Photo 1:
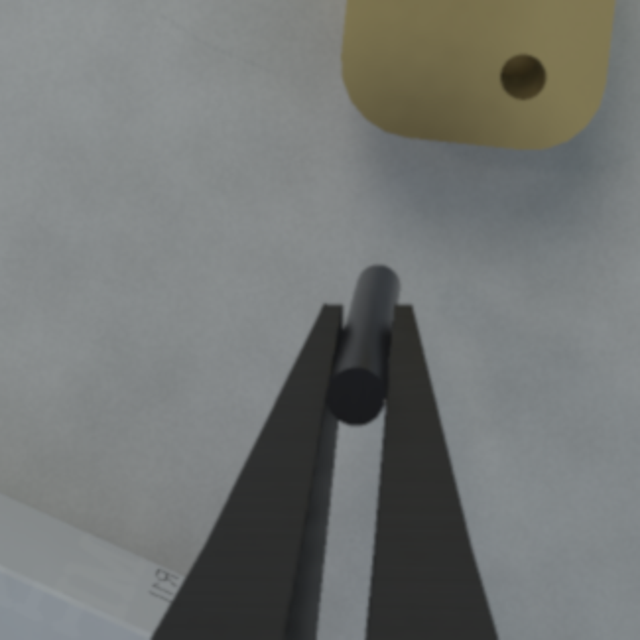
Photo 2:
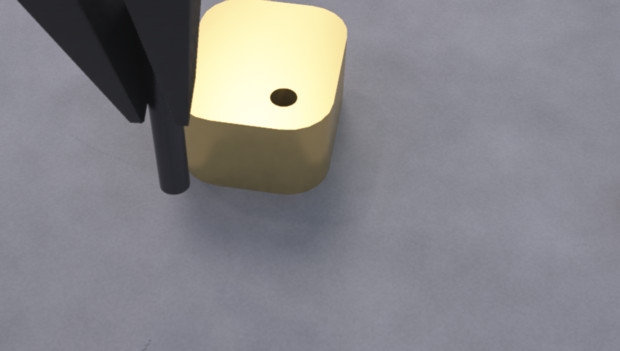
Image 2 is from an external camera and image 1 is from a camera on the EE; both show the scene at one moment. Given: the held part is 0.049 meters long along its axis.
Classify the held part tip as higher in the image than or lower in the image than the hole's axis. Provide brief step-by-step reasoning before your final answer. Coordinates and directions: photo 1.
Tip at (378, 286), hole at (523, 77)
Gap along the axis ≈ 1.7 mm
Pushed straight in, it lands at (379, 283)
Its miss has a component of 206.0 px toward the bottom of the picture
Scale that way ≈ 6.39 px/mm
Offset = 206.0 / 6.39 = 32.2 mm
=> lower
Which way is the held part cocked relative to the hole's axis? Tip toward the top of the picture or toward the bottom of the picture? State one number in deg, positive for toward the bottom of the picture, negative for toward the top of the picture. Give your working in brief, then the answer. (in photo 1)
Tip at (378, 286)
30 mm back along its center line: (366, 346)
If it were straight, that would be at (366, 363)
The difference has a component of 16.3 px toward the top of the picture
At about 7.5 px/mm, that's 16.3 / 7.5 = 2.2 mm
Its rear end leans asin(2.2 / 30) = 4° that way, so its tip points toward the bottom of the picture
=> +4
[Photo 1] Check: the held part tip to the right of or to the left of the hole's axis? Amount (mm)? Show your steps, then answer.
Tip at (378, 286), hole at (523, 77)
Gap along the axis ≈ 1.7 mm
Pushed straight in, it lands at (379, 283)
Its miss has a component of 144.3 px to the left
Scale that way ≈ 6.47 px/mm
Offset = 144.3 / 6.47 = 22.3 mm
=> left, 22.3 mm
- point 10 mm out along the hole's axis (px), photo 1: (527, 88)
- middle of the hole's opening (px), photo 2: (283, 97)
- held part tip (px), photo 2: (174, 184)
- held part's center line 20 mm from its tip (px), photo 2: (166, 116)
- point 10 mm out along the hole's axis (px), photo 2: (283, 67)
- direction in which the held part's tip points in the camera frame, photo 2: [-0.03, 0.71, 0.70]
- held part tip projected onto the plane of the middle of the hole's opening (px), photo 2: (175, 188)
